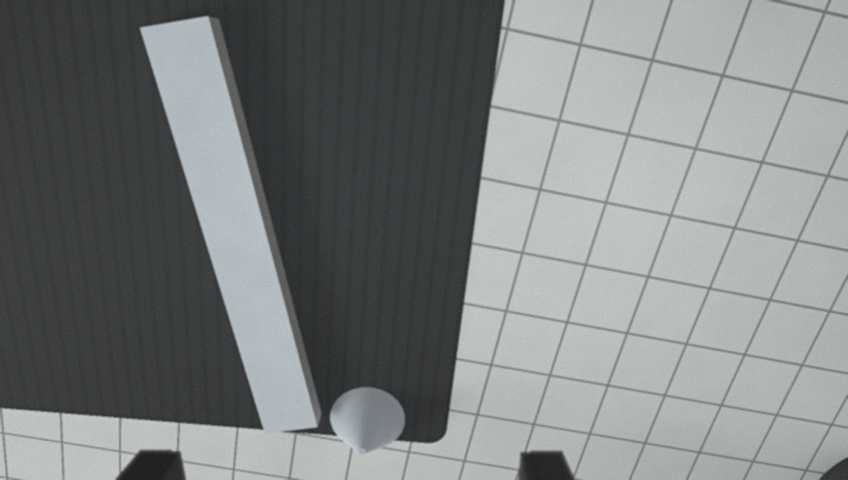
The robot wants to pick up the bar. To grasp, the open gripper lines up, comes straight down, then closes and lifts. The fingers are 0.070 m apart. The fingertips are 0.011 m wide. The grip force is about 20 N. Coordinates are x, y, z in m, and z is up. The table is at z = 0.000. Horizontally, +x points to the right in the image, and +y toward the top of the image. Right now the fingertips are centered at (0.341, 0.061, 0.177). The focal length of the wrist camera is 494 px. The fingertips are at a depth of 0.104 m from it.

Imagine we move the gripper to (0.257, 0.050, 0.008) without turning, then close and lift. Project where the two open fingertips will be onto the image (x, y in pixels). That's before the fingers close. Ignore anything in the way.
(178, 249) and (306, 249)

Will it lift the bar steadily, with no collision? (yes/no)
yes

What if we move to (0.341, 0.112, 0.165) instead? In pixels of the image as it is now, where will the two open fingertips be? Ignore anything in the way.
(176, 220) and (522, 221)

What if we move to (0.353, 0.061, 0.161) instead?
(266, 418) and (555, 419)

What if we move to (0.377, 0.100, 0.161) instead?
(357, 272) and (680, 272)
